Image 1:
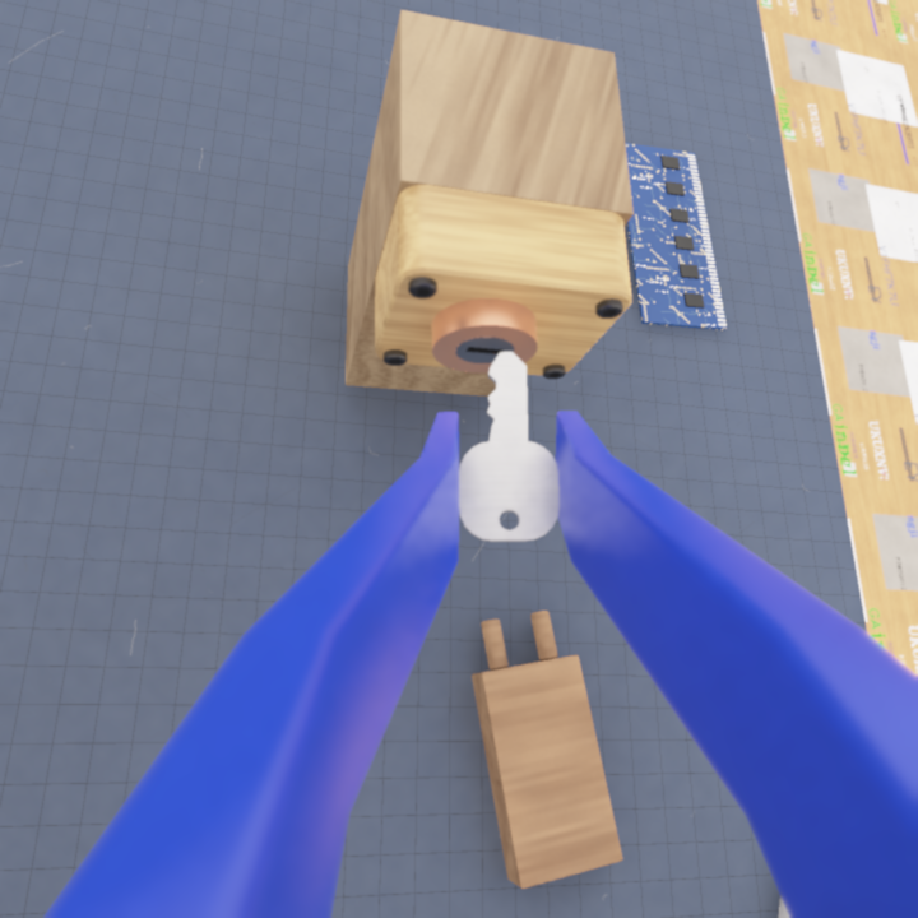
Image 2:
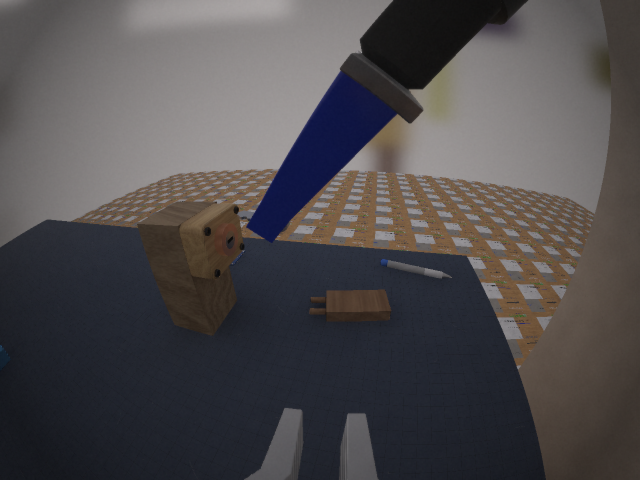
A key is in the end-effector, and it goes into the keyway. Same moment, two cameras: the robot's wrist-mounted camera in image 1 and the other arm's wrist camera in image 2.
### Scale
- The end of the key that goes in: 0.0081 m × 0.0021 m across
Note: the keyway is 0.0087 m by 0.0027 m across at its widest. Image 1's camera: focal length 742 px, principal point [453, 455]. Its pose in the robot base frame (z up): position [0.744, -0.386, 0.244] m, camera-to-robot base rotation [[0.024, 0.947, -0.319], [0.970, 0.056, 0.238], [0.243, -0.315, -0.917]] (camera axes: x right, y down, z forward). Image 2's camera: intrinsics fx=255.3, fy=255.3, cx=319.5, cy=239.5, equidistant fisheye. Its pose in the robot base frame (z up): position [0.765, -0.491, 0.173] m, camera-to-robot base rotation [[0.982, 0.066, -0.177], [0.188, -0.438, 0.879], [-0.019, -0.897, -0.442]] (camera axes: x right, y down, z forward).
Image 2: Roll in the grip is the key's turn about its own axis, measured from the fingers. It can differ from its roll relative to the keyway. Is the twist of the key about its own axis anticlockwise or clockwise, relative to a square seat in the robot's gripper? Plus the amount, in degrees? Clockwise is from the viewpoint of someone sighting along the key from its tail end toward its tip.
0°

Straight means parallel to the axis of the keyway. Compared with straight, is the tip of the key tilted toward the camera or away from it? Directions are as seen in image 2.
The tip is tilted 4° toward the camera.

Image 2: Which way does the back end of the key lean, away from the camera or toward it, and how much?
Away from the camera, 4 degrees.

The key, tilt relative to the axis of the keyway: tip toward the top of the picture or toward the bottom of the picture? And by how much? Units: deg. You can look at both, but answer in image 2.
7° up

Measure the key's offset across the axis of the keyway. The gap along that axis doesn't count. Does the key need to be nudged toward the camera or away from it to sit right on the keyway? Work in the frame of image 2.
Away from it

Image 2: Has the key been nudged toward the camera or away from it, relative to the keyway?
Toward it

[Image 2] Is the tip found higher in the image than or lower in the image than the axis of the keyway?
Higher

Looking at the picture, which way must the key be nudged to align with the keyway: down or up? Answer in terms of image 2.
Down

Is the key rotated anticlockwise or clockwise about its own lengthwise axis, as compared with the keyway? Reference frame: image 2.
Anticlockwise
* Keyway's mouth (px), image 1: [484, 350]
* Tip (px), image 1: [505, 353]
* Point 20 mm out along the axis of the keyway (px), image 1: [488, 428]
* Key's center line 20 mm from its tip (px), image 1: [507, 449]
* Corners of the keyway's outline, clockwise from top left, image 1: [468, 346], [504, 349], [500, 354], [465, 351]
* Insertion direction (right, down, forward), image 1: [-0.02, -0.95, 0.32]
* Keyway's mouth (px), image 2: [230, 239]
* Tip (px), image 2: [238, 214]
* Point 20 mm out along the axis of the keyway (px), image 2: [253, 241]
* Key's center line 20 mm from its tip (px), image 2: [263, 218]
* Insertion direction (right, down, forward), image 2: [-0.98, -0.07, 0.18]
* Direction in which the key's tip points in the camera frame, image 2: [-0.98, -0.18, 0.10]
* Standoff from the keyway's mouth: 12.0 mm
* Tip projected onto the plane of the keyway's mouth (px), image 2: [224, 213]
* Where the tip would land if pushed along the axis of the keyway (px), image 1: [503, 302]

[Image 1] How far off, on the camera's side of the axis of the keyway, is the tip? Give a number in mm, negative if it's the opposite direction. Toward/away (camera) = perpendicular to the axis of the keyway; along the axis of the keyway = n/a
21.9

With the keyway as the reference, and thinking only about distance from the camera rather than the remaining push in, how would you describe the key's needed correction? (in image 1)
Further from the camera
